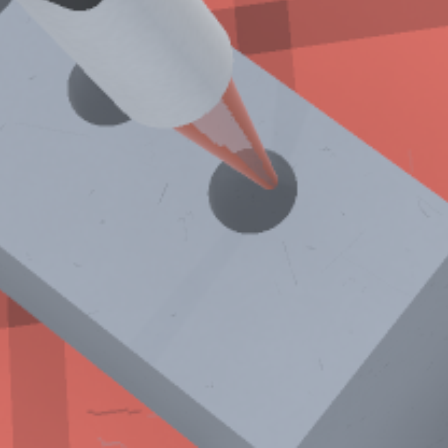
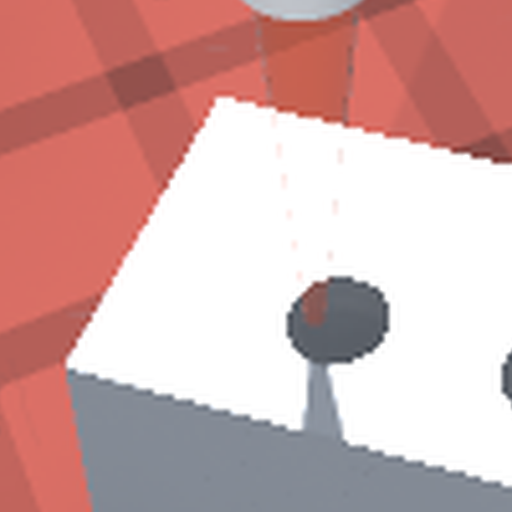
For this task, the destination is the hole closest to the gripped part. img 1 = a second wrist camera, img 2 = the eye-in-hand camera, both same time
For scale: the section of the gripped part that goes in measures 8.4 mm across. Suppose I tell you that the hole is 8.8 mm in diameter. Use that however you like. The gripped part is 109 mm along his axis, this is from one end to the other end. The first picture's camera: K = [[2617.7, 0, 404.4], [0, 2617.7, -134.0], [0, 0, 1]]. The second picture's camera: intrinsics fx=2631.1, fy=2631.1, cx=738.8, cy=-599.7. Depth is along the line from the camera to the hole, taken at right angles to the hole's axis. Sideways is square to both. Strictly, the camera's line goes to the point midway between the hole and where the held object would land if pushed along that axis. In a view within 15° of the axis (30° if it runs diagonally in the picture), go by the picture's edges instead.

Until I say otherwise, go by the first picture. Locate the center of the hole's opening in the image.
[252, 190]
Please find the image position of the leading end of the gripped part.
[269, 181]
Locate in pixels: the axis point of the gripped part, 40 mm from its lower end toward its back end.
[159, 53]
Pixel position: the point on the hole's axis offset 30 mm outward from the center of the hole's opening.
[194, 80]
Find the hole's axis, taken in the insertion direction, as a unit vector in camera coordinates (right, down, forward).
[0.12, 0.43, 0.89]
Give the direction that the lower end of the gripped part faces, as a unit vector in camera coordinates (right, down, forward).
[0.18, 0.37, 0.91]
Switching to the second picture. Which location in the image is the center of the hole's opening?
[338, 320]
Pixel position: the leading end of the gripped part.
[315, 318]
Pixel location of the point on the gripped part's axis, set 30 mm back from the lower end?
[307, 38]
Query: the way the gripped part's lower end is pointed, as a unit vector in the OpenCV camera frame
[-0.06, 0.88, 0.48]
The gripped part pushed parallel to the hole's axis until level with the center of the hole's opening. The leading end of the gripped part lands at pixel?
[316, 330]
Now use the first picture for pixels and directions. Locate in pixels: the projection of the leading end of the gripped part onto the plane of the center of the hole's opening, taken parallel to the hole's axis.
[272, 186]
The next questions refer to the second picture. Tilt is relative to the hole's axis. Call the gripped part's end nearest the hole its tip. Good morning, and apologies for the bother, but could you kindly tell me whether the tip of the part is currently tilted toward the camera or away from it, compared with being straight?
Toward
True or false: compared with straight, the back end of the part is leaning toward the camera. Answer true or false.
false
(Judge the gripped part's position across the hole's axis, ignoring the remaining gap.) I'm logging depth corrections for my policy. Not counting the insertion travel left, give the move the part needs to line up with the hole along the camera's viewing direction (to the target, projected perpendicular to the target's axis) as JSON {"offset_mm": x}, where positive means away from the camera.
{"offset_mm": 1}
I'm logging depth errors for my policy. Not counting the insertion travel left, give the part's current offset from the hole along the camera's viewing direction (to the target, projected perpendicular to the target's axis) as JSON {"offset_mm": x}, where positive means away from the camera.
{"offset_mm": -1}
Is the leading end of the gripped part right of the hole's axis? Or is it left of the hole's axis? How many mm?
Left, 2 mm
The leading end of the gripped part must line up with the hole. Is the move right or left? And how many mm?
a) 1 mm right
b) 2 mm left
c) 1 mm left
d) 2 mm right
d
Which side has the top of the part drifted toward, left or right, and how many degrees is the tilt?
Right, 3°
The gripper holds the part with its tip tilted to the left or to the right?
The tip is tilted to the left.
